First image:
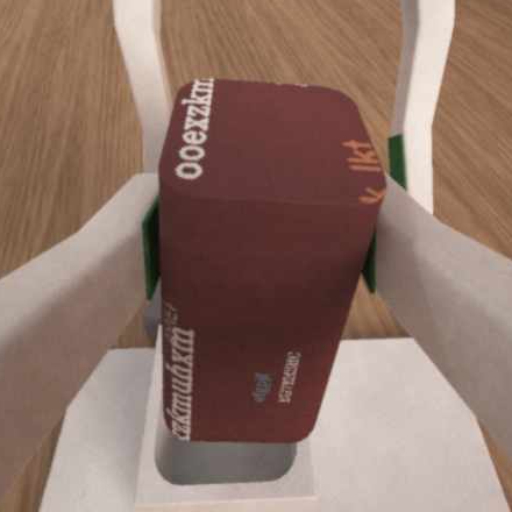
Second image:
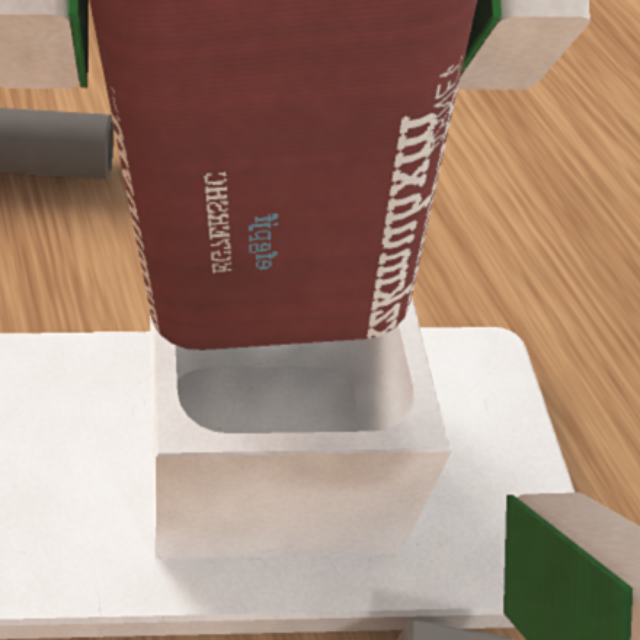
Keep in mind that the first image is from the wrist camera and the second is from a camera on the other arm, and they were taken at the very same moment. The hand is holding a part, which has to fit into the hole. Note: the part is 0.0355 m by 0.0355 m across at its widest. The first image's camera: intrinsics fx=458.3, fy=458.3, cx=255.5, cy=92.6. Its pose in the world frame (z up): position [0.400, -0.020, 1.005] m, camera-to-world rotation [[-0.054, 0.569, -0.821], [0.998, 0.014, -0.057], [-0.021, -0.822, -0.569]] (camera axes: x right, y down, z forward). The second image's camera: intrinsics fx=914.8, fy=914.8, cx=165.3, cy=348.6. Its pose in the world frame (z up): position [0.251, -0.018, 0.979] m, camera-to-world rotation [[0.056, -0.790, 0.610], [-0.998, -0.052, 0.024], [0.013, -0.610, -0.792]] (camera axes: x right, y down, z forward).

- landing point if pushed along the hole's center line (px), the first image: [244, 399]
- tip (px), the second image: [272, 242]
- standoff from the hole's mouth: 21.6 mm
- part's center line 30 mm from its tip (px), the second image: [272, 78]
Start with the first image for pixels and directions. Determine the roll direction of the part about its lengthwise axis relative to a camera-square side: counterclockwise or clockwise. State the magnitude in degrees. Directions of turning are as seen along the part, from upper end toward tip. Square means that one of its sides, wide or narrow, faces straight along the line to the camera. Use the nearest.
counterclockwise, 7°
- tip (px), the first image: [241, 361]
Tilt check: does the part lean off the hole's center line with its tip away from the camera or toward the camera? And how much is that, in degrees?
toward, 4°
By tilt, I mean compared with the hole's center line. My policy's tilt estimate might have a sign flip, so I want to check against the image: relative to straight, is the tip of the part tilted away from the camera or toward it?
The tip is tilted toward the camera.
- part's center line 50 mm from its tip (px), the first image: [260, 214]
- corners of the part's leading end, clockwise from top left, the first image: [179, 295], [303, 300], [321, 444], [158, 441]
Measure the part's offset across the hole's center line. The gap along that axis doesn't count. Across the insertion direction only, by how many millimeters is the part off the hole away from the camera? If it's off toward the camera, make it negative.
-0.8 mm
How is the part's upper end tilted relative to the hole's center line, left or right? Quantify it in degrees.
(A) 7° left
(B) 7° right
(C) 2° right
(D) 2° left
B
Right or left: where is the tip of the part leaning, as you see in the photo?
left
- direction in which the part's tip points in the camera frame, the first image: [-0.09, 0.87, 0.49]
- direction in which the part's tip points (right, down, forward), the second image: [0.10, 0.54, 0.84]
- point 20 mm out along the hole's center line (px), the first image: [222, 364]
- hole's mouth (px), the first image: [226, 399]
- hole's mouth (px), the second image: [288, 336]
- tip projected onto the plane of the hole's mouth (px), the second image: [258, 335]
